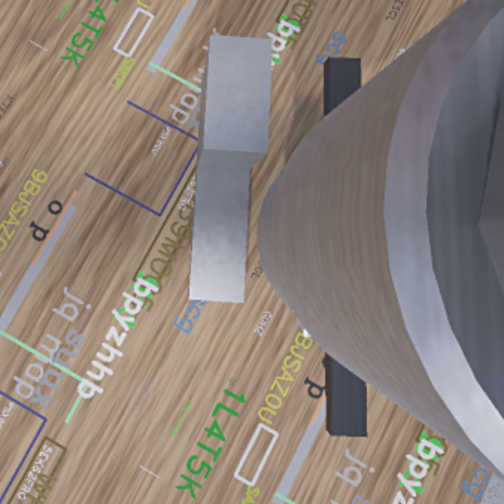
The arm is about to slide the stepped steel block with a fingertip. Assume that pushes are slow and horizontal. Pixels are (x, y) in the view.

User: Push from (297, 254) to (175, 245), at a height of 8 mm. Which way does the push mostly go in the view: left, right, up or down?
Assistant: left

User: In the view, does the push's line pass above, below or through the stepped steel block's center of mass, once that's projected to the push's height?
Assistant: Below it

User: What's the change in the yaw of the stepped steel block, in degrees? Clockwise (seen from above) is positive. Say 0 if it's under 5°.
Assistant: 38
